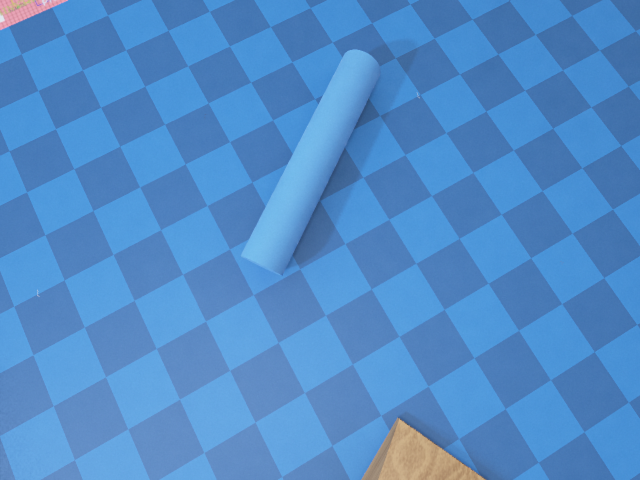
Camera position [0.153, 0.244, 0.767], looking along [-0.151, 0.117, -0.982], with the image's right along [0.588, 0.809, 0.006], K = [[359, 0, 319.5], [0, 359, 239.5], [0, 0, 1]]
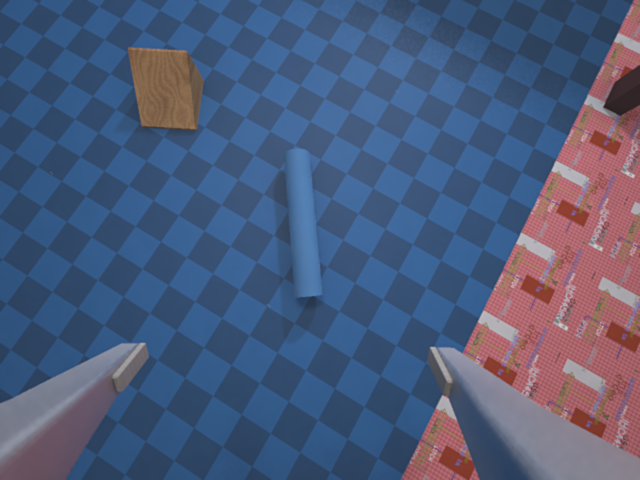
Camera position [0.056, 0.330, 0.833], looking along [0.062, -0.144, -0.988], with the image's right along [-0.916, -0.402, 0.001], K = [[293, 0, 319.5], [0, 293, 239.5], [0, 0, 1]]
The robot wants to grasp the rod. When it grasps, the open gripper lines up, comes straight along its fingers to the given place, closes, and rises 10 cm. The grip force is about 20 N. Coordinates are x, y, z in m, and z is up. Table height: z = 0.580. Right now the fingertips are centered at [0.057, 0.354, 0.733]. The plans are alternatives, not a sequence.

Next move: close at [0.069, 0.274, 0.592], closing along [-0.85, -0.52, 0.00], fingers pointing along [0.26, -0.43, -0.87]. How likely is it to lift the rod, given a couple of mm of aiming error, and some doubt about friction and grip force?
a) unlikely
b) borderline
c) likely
c

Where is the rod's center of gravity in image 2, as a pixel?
[302, 222]

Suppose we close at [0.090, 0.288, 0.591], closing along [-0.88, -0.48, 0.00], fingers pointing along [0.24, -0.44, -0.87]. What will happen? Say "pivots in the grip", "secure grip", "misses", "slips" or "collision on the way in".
secure grip

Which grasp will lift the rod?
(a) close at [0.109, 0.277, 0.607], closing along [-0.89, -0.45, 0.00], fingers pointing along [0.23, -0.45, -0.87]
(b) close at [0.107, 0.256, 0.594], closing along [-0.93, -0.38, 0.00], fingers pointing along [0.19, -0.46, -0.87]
(b)

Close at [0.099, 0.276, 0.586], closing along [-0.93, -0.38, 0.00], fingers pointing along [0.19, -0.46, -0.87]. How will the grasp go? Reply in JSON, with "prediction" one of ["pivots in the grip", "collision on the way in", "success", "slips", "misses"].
{"prediction": "success"}
